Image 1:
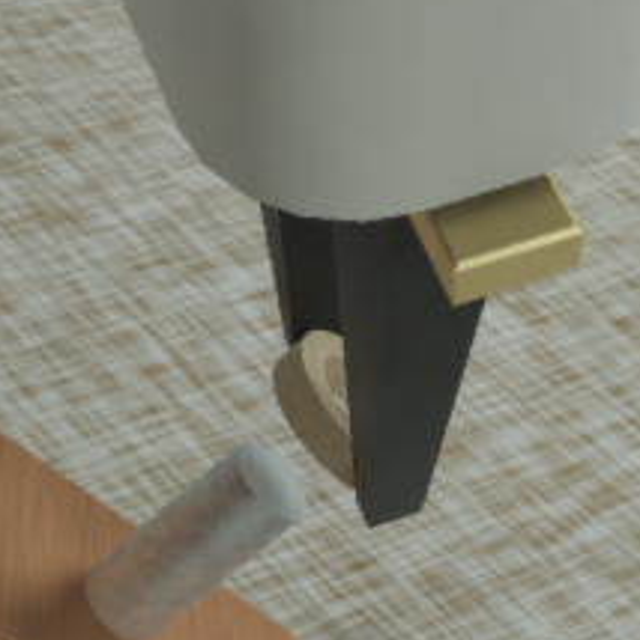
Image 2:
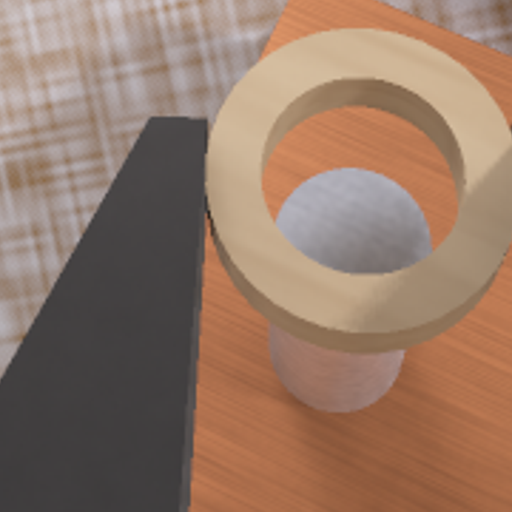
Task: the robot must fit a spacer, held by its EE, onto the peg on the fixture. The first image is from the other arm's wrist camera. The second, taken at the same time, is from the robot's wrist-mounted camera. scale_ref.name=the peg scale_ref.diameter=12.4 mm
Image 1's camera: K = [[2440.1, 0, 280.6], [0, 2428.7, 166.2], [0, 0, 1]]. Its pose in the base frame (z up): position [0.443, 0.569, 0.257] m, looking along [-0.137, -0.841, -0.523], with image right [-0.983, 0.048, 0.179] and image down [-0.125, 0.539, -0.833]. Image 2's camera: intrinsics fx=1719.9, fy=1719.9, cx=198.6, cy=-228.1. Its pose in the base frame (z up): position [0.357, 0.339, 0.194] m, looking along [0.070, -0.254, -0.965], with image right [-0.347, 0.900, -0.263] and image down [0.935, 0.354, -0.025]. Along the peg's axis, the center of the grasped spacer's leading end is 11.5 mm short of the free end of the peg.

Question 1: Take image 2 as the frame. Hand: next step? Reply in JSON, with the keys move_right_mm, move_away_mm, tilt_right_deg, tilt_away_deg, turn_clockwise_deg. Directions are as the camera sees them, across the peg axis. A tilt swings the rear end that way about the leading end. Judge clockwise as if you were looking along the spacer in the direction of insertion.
{"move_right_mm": 0.1, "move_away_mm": 0.4, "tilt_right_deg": 0, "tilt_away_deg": 0, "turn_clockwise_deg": 0}
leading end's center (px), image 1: [333, 426]
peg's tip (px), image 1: [271, 480]
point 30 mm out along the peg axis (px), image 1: [440, 341]
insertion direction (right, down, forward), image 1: [-0.70, 0.62, 0.36]
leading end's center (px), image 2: [358, 199]
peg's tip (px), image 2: [352, 244]
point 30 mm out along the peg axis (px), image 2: [376, 96]
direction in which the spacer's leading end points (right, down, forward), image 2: [0.02, 0.54, 0.84]
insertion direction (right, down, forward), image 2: [0.02, 0.54, 0.84]
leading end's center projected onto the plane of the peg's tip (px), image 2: [350, 249]
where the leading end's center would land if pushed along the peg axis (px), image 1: [269, 478]
